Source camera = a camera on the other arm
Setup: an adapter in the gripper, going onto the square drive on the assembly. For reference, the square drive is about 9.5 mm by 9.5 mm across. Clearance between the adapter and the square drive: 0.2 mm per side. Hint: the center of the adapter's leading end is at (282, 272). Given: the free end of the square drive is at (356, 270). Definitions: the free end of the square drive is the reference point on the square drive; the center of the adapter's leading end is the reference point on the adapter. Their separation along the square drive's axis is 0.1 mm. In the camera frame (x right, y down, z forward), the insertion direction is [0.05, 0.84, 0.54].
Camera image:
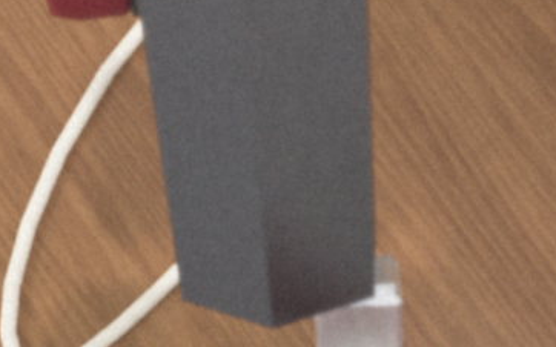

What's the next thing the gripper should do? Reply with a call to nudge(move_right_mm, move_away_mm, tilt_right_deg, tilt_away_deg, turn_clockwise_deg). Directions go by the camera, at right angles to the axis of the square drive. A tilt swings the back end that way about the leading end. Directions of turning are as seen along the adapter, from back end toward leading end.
nudge(8.0, -0.3, 0, 0, -3)
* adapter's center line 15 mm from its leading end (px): (271, 144)
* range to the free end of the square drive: 11.8 cm
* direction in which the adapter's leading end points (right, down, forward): [0.05, 0.84, 0.54]
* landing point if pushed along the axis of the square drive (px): (282, 274)
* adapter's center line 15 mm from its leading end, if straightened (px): (271, 144)
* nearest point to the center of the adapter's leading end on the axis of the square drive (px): (356, 269)
